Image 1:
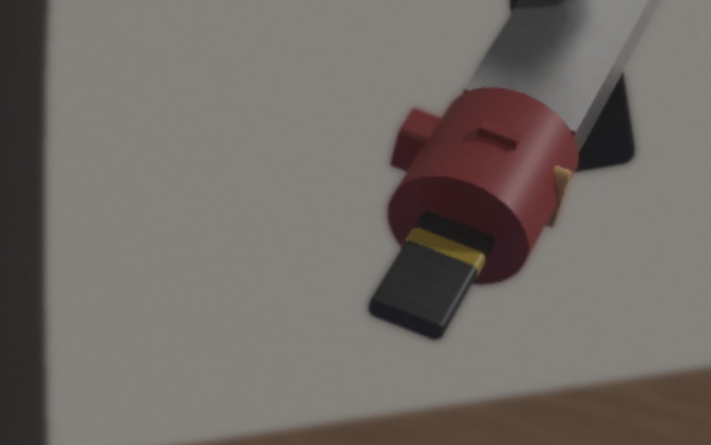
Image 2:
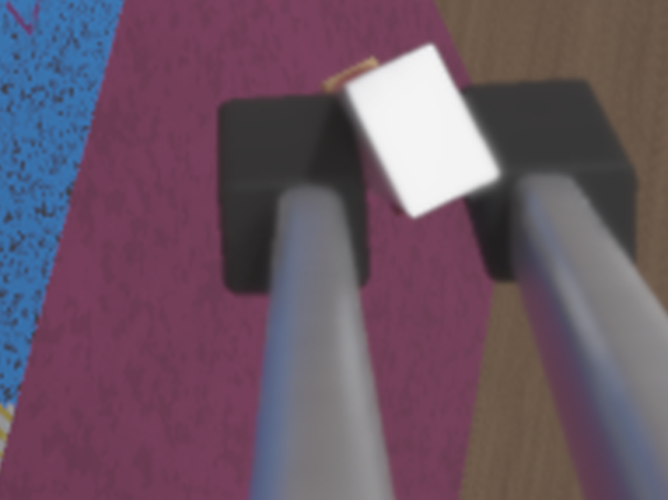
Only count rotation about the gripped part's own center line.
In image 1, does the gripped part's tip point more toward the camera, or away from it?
toward
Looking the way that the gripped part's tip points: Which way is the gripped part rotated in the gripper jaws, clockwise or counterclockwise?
counterclockwise
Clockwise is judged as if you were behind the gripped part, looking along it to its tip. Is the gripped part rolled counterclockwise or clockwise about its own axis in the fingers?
counterclockwise
